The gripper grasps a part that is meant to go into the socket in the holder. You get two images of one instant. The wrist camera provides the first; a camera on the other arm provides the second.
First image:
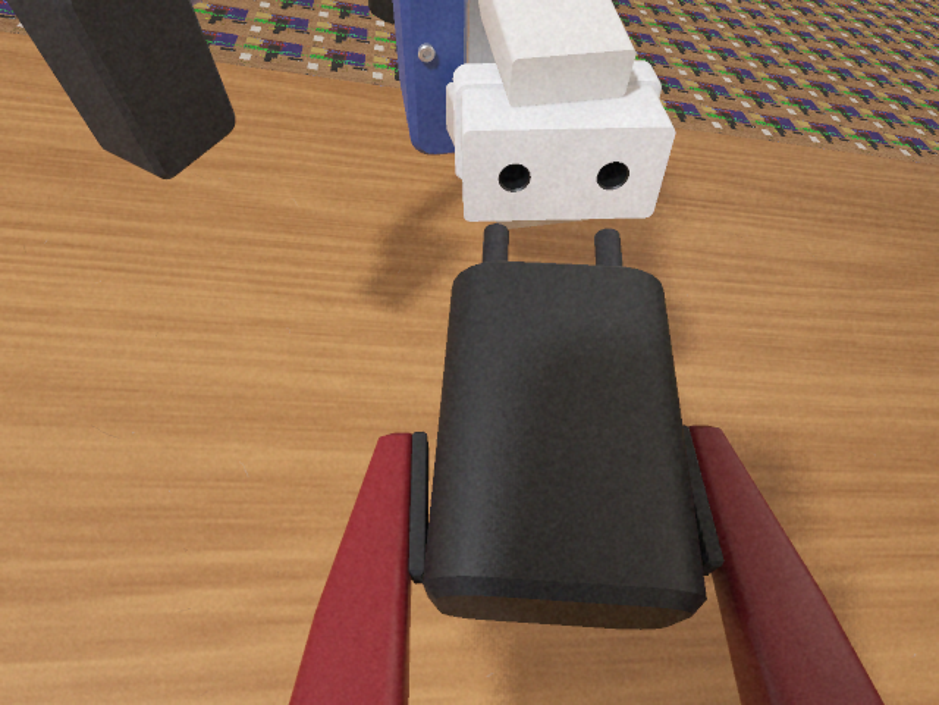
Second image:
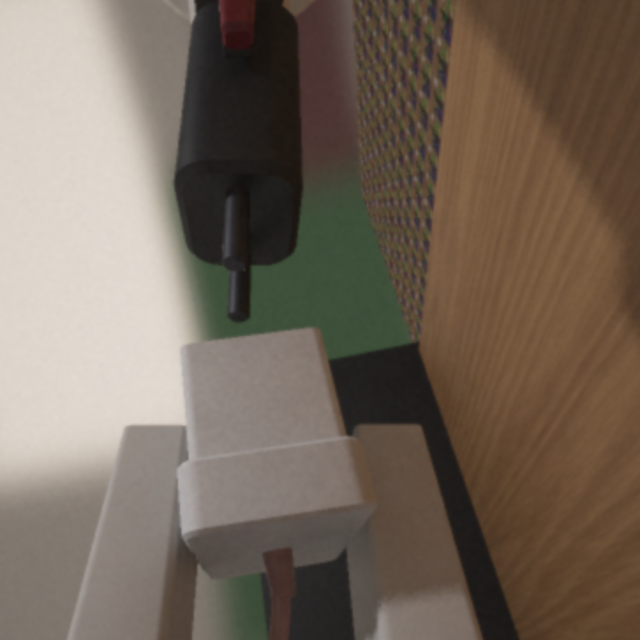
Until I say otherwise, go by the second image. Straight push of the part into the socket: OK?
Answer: Not yet. Tilt the part's tail end 10° to the left and 5° further from the camera, pivoting on its tip. Shift the part 4 mm further from the camera. Then push it straight in.
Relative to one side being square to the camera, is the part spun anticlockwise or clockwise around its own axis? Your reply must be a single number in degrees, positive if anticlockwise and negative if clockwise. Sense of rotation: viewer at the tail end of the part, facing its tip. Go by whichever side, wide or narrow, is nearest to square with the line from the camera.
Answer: -3
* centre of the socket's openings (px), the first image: (563, 177)
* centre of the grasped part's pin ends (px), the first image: (551, 232)
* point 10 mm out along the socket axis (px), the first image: (571, 208)
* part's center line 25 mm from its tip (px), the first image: (553, 356)
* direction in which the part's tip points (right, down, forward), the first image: [0.06, -0.85, 0.52]
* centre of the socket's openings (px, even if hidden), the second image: (252, 393)
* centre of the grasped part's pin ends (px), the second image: (237, 294)
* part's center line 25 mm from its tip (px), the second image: (241, 185)
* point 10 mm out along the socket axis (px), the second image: (244, 341)
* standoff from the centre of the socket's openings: 17 mm
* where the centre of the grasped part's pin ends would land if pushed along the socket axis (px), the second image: (250, 382)
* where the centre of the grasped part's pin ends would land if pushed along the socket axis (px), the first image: (540, 176)
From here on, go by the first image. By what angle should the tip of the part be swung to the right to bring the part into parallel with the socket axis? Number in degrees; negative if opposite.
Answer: -8
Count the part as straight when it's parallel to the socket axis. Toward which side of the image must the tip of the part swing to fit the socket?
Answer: Left
